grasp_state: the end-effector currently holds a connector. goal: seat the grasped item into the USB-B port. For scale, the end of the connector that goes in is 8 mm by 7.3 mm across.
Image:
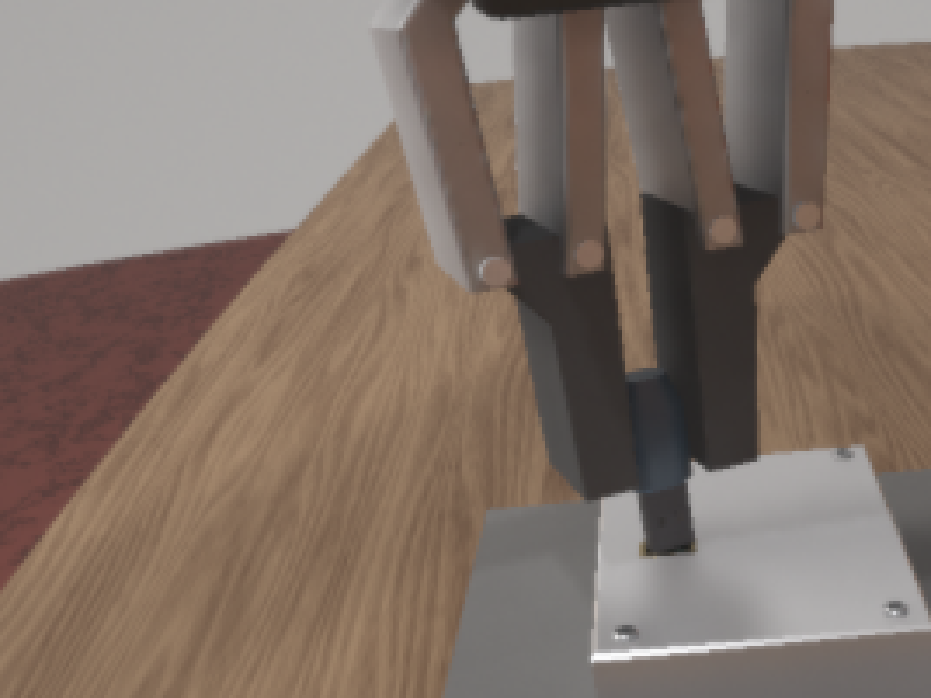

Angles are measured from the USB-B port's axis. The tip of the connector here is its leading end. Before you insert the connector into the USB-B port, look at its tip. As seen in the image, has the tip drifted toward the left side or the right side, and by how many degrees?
The right side, 3 degrees
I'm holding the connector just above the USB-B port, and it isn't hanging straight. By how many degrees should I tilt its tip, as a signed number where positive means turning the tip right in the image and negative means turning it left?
-3°
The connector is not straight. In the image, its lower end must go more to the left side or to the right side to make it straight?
left
